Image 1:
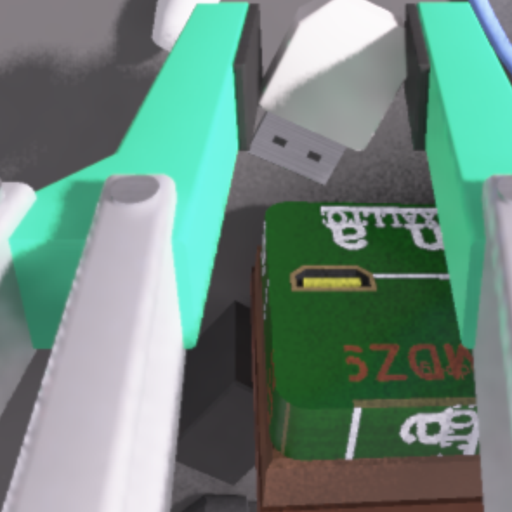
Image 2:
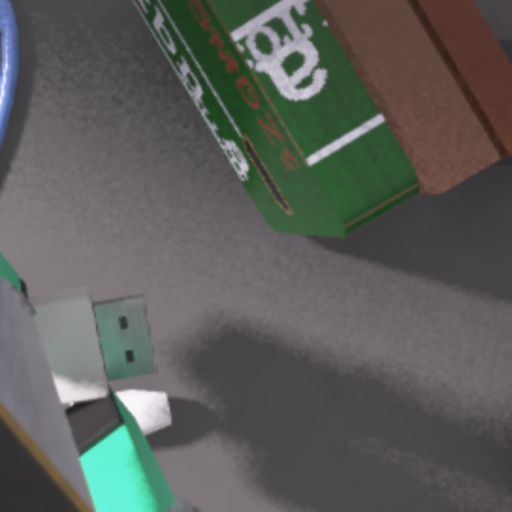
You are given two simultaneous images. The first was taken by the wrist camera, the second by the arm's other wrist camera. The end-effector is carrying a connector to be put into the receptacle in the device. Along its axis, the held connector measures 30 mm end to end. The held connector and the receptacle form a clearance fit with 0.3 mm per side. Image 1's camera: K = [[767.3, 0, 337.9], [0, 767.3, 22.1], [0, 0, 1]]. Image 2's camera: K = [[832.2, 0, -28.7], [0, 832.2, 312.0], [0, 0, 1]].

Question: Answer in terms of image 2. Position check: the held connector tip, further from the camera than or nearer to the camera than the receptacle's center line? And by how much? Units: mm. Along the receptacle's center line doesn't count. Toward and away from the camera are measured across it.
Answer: 7 mm nearer

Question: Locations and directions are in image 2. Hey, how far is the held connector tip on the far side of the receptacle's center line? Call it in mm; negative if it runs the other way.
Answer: -7

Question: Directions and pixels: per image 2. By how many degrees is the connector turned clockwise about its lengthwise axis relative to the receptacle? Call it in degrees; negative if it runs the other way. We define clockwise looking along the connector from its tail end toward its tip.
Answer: +7

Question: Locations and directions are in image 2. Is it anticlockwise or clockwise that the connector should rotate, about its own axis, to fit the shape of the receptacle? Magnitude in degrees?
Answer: 7 degrees anticlockwise

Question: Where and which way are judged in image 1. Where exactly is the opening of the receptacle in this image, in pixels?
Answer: [332, 277]

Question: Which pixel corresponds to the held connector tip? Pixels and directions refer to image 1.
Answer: [286, 163]

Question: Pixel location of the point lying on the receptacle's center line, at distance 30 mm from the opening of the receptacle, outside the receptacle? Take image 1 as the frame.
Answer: [351, 146]

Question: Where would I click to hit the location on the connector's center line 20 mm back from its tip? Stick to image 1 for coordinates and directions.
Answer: [340, 62]

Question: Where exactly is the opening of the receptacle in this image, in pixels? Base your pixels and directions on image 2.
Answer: [265, 175]

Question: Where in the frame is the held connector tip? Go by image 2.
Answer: [150, 331]

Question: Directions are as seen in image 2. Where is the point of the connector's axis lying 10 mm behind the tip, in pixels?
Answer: [93, 341]

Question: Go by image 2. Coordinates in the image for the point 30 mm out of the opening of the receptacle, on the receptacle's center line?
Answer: [120, 263]

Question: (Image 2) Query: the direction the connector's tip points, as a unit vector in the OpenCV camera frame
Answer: [0.97, -0.18, -0.18]

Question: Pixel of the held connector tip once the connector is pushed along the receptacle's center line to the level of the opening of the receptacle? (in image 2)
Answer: [314, 235]

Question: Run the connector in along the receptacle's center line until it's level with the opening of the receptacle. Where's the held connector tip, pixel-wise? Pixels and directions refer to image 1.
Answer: [270, 310]
